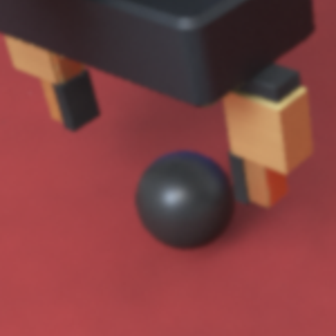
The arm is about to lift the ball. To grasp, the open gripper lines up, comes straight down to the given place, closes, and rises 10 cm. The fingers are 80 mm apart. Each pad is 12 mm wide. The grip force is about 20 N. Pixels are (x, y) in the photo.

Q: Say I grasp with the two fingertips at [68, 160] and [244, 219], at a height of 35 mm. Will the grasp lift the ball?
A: No.
